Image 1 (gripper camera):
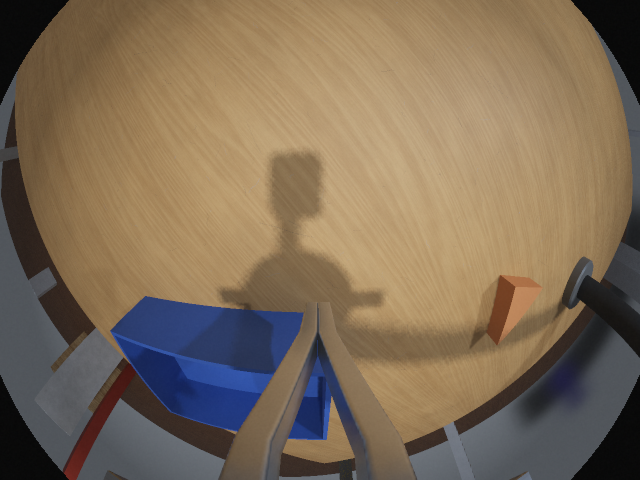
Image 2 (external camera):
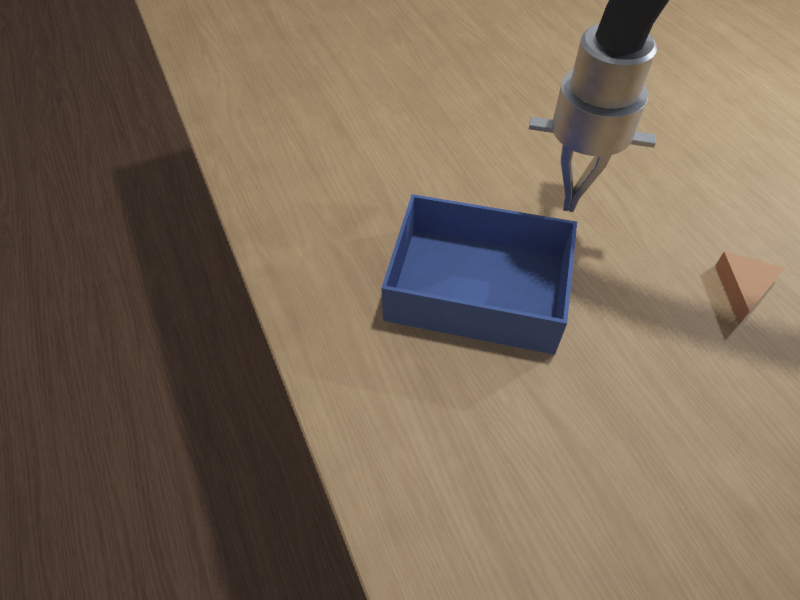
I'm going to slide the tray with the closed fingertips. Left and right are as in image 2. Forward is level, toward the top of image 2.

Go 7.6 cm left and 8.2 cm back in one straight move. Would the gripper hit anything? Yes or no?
Yes
